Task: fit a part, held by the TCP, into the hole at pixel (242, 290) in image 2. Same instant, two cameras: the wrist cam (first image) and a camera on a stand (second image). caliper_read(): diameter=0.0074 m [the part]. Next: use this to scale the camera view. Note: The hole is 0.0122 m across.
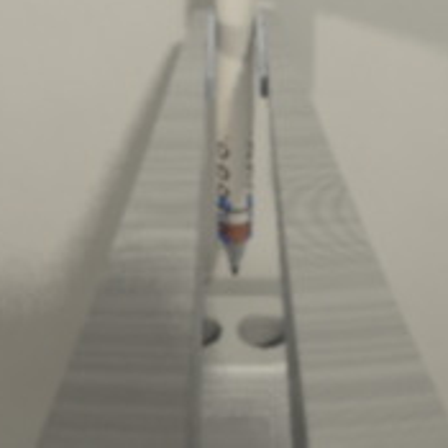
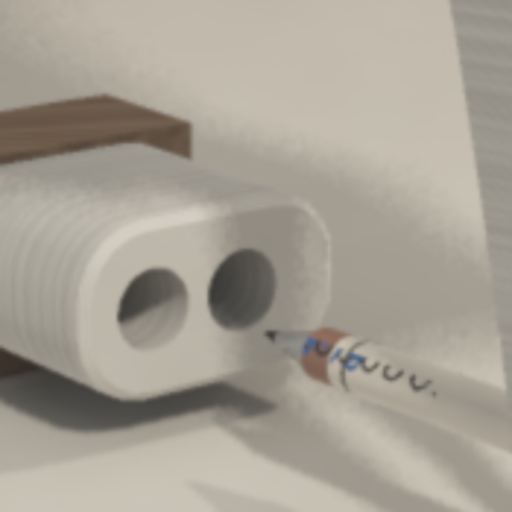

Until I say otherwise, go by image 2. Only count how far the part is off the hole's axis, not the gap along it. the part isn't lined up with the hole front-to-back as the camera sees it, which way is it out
forward, toward the camera
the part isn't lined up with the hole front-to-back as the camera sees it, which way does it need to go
back, away from the camera
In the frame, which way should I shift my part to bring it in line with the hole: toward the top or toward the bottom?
top
